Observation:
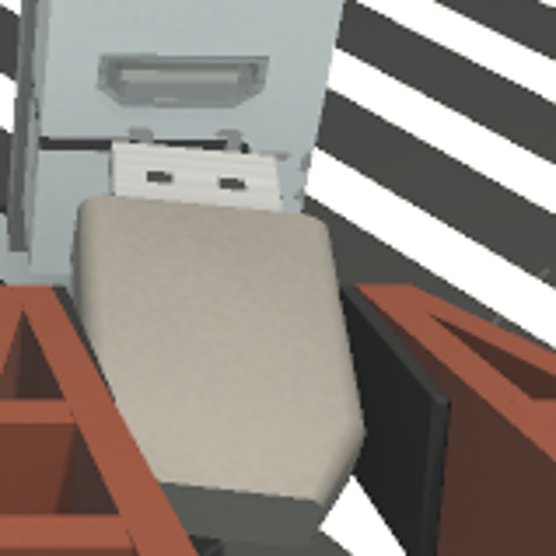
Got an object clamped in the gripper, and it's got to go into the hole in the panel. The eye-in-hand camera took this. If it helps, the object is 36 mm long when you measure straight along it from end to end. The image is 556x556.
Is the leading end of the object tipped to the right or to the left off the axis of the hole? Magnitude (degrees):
5 degrees right
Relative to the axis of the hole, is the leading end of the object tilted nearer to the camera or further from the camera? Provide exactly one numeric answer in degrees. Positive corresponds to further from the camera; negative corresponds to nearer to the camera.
-1
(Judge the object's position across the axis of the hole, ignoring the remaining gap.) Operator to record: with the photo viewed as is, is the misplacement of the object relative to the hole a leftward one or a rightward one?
Leftward
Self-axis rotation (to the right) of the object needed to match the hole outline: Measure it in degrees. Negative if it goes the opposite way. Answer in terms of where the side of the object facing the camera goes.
-2
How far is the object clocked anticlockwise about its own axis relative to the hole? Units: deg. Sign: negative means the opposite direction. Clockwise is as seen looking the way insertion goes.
-2
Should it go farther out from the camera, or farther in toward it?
Farther out from the camera, 0.9 mm.
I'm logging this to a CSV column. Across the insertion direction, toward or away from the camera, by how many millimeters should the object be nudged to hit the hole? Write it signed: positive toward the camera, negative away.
-0.9
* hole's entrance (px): (180, 81)
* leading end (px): (188, 164)
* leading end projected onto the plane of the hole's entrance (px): (168, 76)
